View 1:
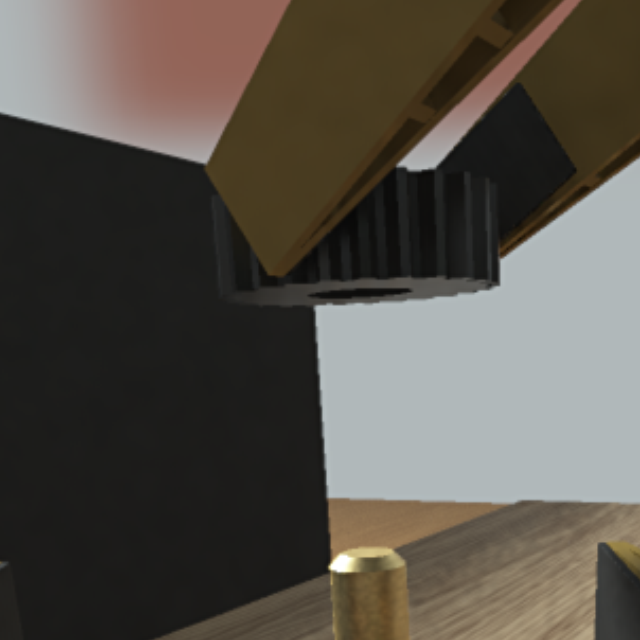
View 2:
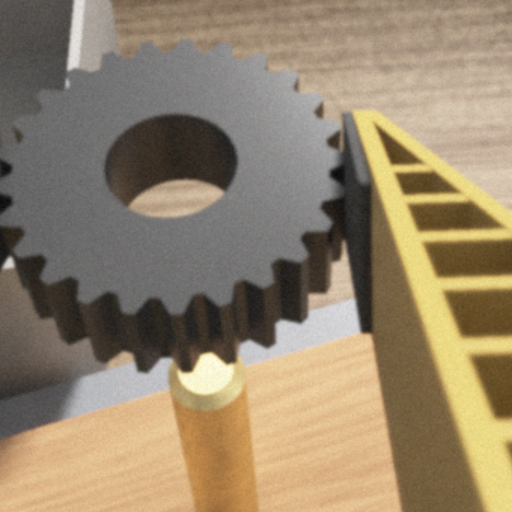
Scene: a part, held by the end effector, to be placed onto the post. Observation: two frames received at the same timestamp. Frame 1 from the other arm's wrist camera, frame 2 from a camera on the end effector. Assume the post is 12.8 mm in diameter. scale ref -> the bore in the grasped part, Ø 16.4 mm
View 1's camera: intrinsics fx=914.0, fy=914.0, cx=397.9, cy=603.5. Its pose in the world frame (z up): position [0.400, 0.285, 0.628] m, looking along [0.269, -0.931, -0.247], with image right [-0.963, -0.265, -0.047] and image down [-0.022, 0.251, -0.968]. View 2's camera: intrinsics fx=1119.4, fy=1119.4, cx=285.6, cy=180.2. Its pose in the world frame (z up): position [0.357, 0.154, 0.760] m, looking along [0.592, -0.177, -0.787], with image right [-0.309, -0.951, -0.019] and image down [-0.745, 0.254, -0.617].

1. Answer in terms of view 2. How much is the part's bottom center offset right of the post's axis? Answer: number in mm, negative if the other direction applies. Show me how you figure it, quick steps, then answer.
Bottom at [181, 228], post at [205, 369]
Gap along the axis ≈ 41.0 mm
Pushed straight on, it lands at [204, 377]
Its miss has a component of 2.4 px left
Scale that way ≈ 6.23 px/mm
Offset = 2.4 / 6.23 = 0.4 mm
Final answer: -0.4

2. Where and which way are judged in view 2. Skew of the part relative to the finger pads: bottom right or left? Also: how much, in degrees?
0°

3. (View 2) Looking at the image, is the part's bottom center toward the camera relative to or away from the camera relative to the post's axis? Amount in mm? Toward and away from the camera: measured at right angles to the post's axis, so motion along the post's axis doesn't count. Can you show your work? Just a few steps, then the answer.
View 2: bottom at [181, 228], post at [205, 369]
View 1: bottom at [360, 293], post at [367, 552]
Let g be the gap along the axis, d the offset away from view 2's camera, and s the offset to the right in view 2
s ≈ -0.4 mm
In view 2 it looks 18.6 mm out along the axis: 0.48 g + 0.87 d = 18.6
In view 1 it looks 40.0 mm out along the axis: 0.98 g + 0.08 d + 0.17 s = 40.0
Solving: g = 41.0 mm, d = -1.2 mm
Final answer: toward, 1.2 mm
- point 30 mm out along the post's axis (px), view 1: [356, 366]
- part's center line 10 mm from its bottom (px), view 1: [356, 224]
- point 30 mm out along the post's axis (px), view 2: [189, 265]
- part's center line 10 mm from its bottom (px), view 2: [173, 181]
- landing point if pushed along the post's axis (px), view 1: [374, 553]

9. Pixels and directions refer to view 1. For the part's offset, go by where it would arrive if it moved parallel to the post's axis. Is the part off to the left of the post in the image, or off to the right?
It's off to the right.

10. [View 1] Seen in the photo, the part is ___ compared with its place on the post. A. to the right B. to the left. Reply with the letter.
A
